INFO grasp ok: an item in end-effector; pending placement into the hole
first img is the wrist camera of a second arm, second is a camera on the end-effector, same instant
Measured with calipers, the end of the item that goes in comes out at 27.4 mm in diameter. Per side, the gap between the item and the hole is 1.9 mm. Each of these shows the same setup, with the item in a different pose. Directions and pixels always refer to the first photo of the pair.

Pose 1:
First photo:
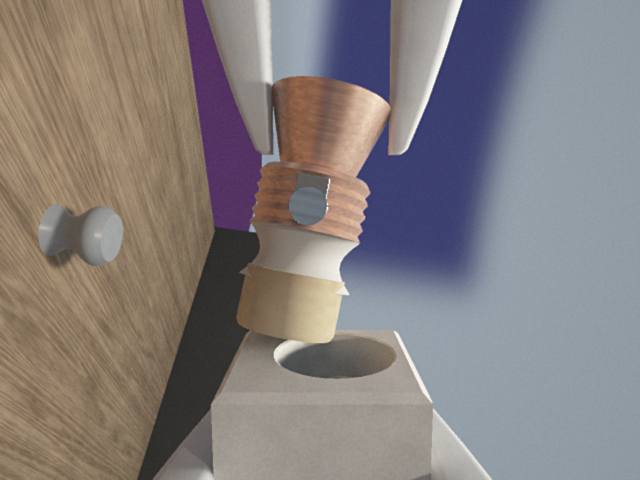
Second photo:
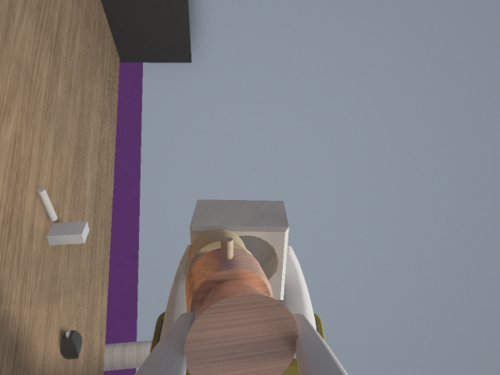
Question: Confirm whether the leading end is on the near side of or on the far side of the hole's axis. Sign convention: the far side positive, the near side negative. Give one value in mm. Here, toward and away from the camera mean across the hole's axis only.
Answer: 7
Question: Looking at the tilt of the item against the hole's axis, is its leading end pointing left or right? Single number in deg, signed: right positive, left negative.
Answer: -12
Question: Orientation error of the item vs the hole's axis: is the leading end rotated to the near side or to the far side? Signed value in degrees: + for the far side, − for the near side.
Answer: -10
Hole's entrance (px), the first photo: (334, 352)
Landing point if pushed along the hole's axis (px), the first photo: (284, 343)

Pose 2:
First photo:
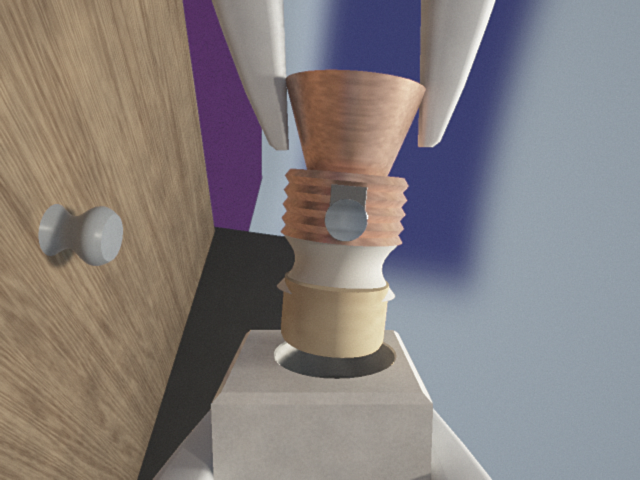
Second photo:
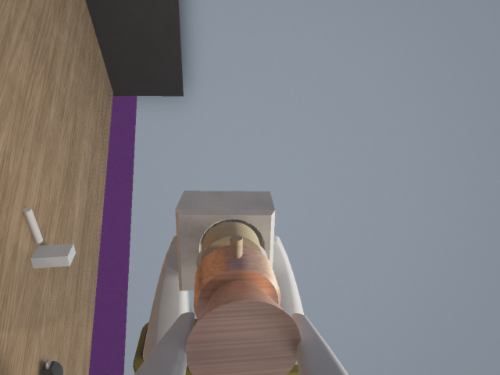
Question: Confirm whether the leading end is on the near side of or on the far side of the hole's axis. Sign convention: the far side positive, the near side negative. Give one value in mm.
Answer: 3
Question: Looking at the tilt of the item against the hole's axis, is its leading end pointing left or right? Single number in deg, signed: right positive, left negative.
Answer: -5
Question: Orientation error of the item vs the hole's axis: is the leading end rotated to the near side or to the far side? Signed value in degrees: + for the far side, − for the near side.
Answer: 0
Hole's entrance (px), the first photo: (334, 352)
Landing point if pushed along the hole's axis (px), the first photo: (331, 348)
